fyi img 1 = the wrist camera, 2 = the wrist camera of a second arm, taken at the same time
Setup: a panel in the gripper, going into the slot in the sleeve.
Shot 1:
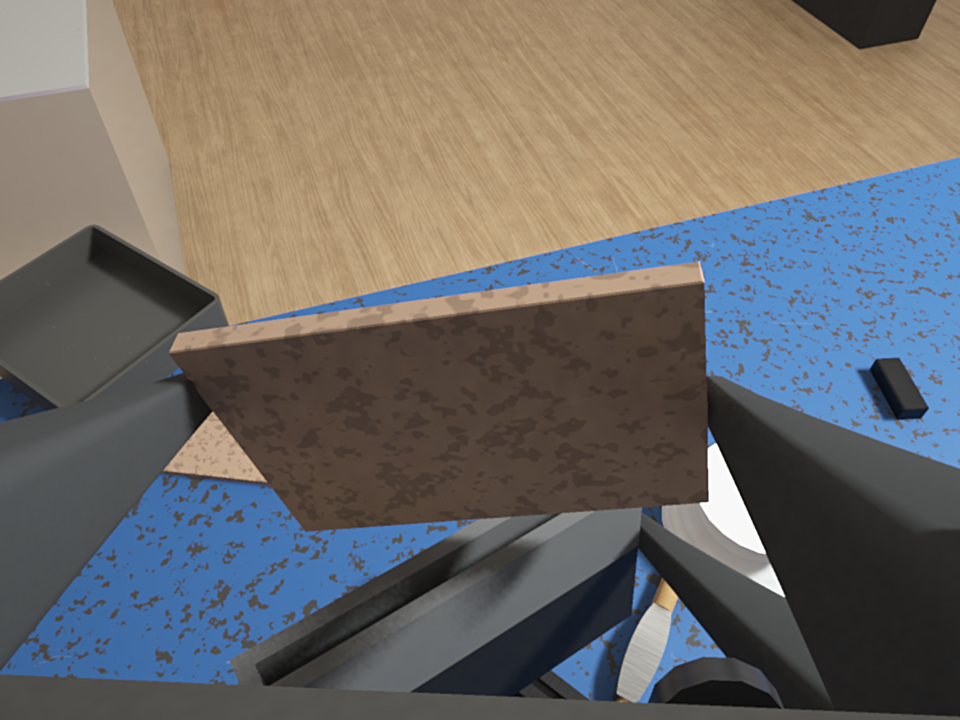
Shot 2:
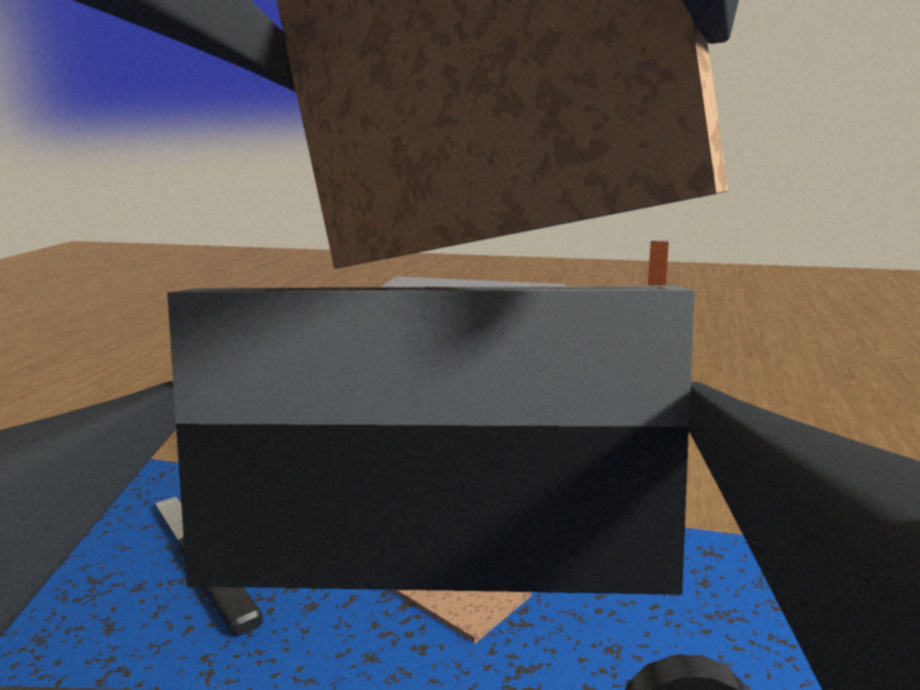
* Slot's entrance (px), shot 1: (453, 563)
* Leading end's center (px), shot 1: (496, 508)
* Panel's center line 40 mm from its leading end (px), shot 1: (427, 336)
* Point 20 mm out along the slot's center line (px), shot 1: (439, 483)
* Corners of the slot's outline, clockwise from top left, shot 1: (254, 664), (604, 463), (620, 478), (264, 688)
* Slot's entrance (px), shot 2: (429, 288)
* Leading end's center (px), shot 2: (491, 238)
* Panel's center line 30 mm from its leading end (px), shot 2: (451, 20)
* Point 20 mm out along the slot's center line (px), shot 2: (427, 146)
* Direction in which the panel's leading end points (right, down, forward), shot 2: [0.19, 0.97, 0.14]
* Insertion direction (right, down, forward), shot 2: [0.01, 0.99, 0.14]
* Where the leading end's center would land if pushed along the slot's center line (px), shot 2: (492, 288)
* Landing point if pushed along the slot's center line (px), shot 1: (499, 535)
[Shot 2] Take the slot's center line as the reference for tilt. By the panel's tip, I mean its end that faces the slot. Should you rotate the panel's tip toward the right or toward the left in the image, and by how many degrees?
Toward the left, 10°
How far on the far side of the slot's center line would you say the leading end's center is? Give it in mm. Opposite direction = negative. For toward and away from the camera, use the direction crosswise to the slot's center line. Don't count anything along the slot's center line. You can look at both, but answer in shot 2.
-0.3
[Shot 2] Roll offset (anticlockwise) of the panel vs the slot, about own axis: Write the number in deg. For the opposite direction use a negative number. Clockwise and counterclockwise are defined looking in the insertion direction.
-37
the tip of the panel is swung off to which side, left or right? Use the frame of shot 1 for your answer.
right
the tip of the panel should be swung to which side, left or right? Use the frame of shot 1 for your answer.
left
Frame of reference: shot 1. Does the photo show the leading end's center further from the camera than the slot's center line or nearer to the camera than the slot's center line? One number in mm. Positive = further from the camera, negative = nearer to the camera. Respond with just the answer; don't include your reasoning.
4.1
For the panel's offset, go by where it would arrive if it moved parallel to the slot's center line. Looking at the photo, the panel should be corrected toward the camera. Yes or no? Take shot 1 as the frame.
Yes
